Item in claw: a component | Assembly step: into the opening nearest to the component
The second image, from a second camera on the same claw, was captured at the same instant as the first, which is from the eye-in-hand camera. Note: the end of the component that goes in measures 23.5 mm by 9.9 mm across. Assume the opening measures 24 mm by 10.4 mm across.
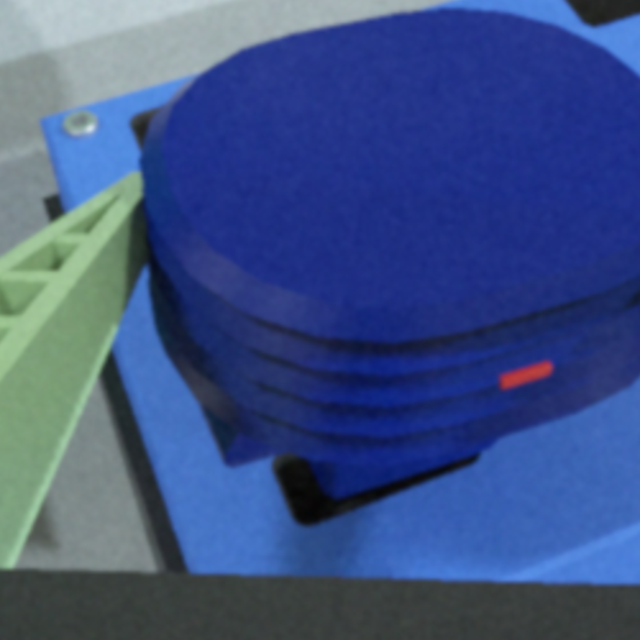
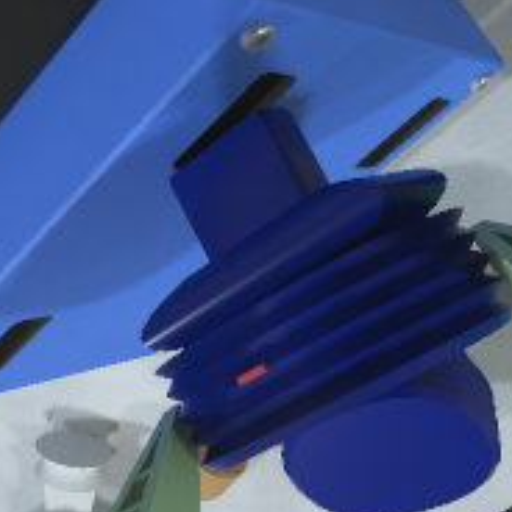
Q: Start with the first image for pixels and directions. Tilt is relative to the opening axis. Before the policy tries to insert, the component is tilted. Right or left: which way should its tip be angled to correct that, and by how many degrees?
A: Right, 4.8 degrees
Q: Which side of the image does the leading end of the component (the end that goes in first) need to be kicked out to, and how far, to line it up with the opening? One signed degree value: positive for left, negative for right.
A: -4.8°
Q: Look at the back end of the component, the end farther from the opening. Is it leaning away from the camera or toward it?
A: Away
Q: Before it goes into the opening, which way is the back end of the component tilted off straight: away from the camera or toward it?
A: The back end is tilted 5.9° away from the camera.
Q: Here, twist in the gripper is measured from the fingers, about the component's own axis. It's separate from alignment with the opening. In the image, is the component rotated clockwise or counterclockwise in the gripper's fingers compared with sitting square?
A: counterclockwise
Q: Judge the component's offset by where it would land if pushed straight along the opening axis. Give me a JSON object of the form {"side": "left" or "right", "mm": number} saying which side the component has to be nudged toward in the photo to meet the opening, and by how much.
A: {"side": "left", "mm": 3}
